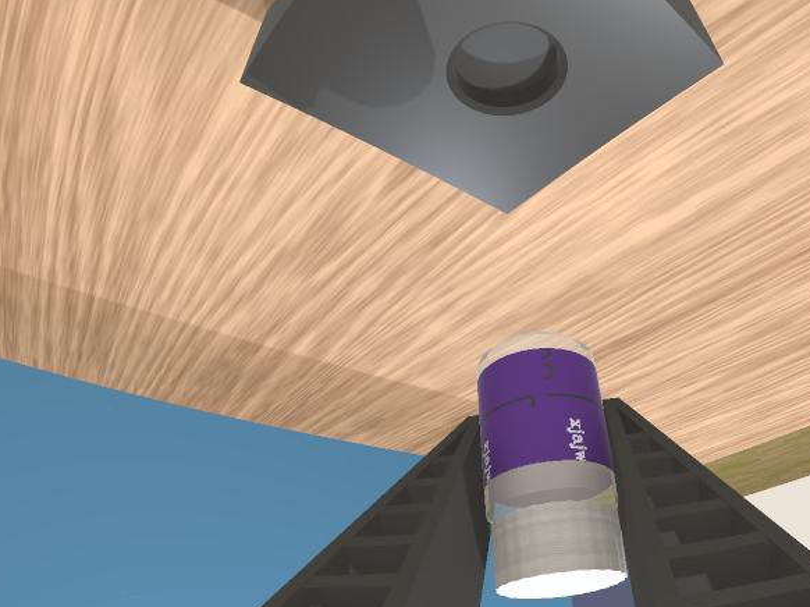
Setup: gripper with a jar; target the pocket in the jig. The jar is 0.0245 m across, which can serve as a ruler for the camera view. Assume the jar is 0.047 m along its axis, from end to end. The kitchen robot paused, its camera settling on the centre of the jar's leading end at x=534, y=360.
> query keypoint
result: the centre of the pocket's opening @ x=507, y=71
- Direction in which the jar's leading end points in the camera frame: [-0.10, -0.82, 0.56]
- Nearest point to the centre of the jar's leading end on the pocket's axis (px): x=536, y=319
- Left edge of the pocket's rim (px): x=453, y=78
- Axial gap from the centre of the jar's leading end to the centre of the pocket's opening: 73.5 mm

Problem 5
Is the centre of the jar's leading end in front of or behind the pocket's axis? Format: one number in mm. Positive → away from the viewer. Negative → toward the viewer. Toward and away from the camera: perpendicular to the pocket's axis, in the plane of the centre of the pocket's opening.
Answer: 17.4

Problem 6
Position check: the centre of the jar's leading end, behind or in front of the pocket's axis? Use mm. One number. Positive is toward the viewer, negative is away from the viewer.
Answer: -17.4
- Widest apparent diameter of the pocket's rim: 108 px
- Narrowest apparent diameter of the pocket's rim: 83 px

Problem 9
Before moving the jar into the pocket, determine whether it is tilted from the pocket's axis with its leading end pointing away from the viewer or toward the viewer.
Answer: Away

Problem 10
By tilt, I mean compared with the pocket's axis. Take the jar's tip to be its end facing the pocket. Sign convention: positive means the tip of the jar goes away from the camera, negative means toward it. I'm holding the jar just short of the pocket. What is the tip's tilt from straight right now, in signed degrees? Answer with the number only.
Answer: 7.3
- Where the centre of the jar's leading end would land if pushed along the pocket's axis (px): x=507, y=120
